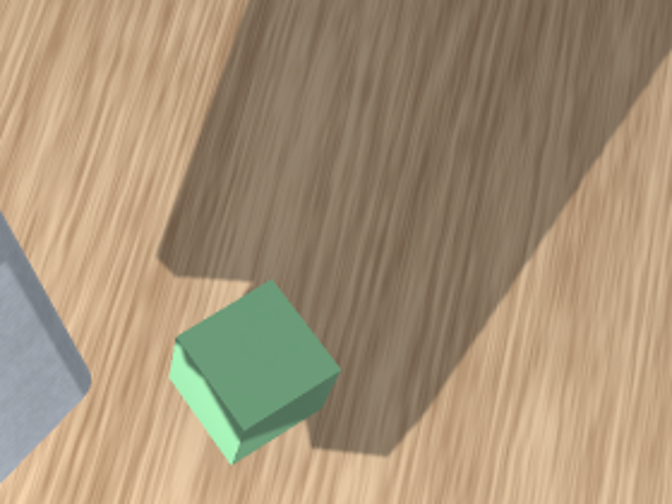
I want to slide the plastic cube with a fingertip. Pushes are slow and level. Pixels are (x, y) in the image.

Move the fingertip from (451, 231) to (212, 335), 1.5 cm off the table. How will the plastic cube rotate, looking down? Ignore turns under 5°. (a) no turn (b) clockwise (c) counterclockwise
c
